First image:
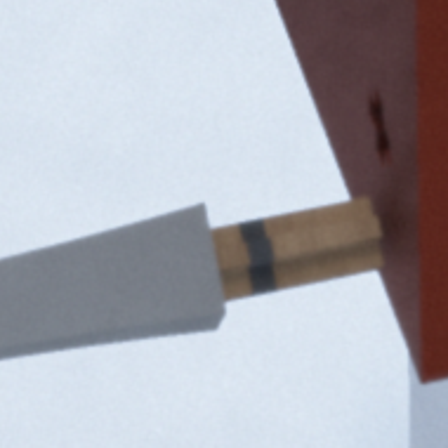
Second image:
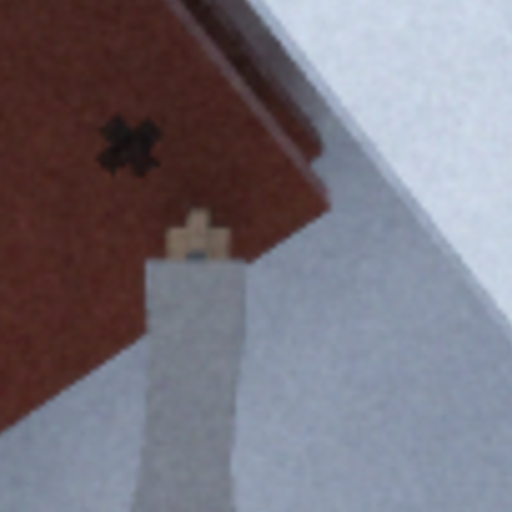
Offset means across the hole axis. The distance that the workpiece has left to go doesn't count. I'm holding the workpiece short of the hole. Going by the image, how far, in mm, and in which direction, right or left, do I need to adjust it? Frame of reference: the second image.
8.0 mm, left

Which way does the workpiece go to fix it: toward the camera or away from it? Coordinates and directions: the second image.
Toward the camera, 8.9 mm.

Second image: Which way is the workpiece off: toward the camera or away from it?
Away from the camera, 8.9 mm.

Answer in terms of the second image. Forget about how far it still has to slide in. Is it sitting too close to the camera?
No
